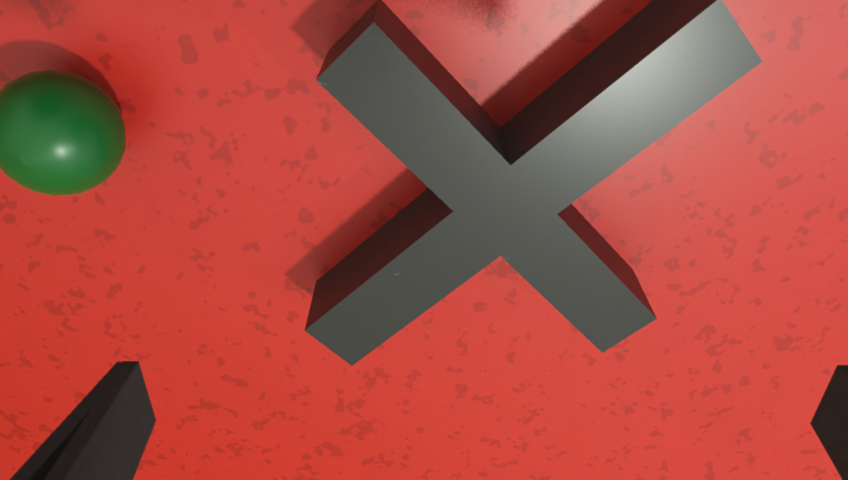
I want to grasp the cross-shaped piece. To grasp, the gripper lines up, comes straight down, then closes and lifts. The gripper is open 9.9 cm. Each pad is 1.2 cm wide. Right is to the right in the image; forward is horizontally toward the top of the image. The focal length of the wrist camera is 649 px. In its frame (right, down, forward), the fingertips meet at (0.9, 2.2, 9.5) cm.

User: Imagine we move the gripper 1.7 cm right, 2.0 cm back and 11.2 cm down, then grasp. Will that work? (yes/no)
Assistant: yes

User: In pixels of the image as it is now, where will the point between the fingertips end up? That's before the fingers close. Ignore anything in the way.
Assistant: (507, 175)

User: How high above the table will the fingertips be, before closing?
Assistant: 1.2 cm

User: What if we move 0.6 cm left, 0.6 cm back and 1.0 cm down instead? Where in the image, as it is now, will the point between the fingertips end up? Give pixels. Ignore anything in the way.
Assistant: (444, 375)

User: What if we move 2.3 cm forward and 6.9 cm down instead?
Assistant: (465, 84)

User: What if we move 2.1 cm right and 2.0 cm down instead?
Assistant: (597, 307)
